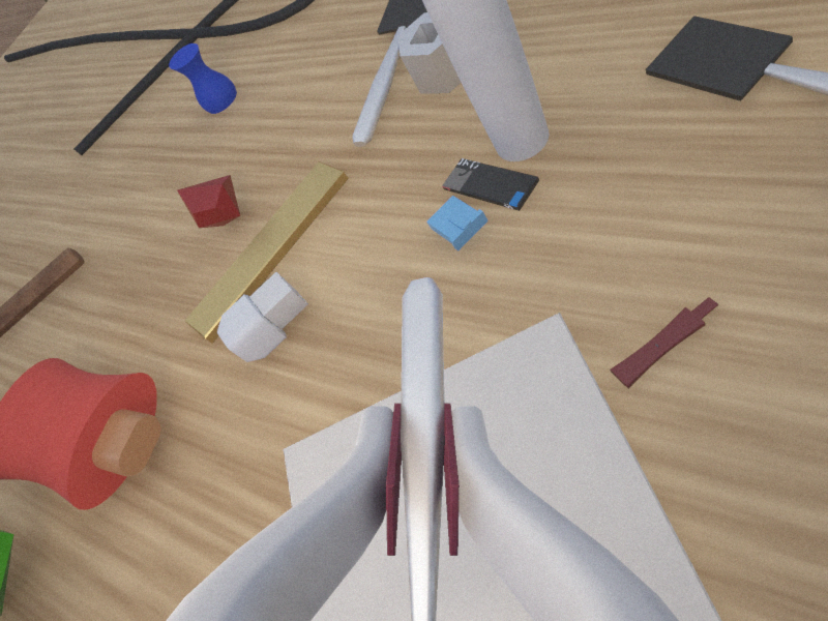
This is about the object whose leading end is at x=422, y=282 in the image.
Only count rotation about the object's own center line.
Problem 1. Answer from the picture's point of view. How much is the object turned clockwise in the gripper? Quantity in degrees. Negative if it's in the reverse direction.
-24
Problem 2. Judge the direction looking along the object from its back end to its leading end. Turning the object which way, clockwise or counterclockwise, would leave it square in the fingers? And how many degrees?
clockwise, 24°
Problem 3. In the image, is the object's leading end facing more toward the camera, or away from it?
away
